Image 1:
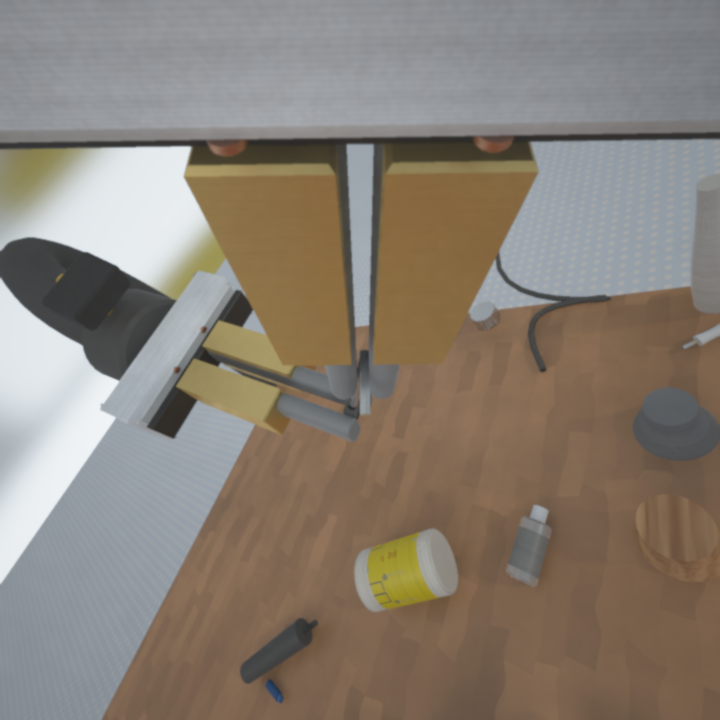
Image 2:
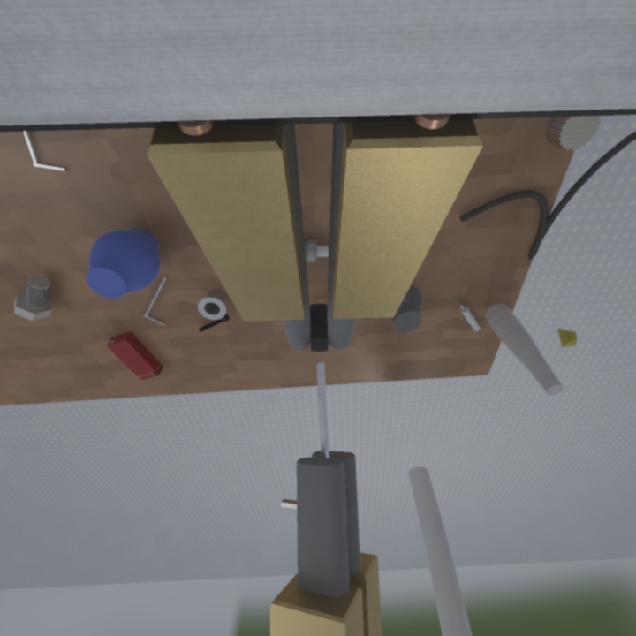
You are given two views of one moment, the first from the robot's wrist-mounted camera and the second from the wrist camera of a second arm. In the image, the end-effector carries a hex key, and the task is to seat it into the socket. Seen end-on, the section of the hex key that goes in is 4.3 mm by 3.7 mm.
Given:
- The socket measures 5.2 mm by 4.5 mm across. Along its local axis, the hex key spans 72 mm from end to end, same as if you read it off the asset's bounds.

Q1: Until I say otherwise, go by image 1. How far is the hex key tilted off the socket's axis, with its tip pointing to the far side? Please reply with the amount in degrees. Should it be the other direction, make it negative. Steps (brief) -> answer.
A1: If it were straight, the hex key would be seen about 17° from end-on
It's seen about 17° from end-on
Its tail end leans 17 - 17 = 0°
=> 0

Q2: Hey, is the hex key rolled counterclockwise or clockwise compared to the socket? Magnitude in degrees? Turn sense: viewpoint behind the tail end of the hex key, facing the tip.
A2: Unclear from this view: somewhere between 18° counterclockwise and 51° counterclockwise. I'd look again from closer, or from another side.

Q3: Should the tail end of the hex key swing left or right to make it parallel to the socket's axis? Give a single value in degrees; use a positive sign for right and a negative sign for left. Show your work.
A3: Tip at [353, 404]
50 mm back along its center line: [360, 373]
If it were straight, that would be at [351, 373]
The difference has a component of 9.4 px right
At about 2.18 px/mm, that's 9.4 / 2.18 = 4.3 mm
Its tail end leans asin(4.3 / 50) = 5° that way, so its tip points left
=> -5
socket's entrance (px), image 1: [351, 406]
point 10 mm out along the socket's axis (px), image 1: [351, 401]
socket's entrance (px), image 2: [319, 350]
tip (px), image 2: [320, 362]
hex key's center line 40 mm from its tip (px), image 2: [324, 444]
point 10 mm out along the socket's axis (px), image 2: [320, 370]
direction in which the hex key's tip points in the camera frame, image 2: [-0.05, -0.99, 0.12]
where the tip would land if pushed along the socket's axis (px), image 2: [320, 351]
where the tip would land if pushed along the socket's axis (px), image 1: [354, 406]
